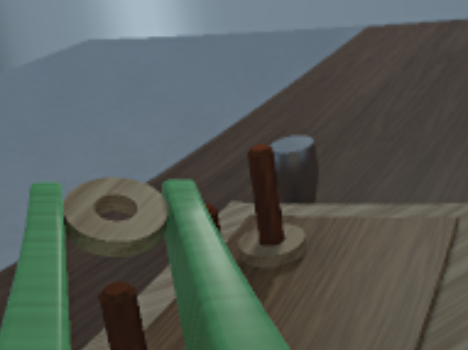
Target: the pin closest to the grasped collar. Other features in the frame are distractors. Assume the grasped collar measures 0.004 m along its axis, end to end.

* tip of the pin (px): x=116, y=288
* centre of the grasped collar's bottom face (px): x=114, y=224
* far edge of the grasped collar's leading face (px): x=110, y=193
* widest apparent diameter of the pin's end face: 26 px
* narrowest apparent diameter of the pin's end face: 12 px
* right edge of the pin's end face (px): x=128, y=285
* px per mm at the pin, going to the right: 4.9
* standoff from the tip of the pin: 15 mm
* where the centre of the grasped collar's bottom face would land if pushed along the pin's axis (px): x=127, y=287

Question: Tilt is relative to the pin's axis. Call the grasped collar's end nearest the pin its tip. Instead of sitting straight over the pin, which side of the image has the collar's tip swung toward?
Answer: Left

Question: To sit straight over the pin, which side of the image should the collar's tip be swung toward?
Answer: Right

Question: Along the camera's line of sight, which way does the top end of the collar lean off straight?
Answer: Toward the camera

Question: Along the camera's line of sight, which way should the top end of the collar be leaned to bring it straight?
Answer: Away from the camera
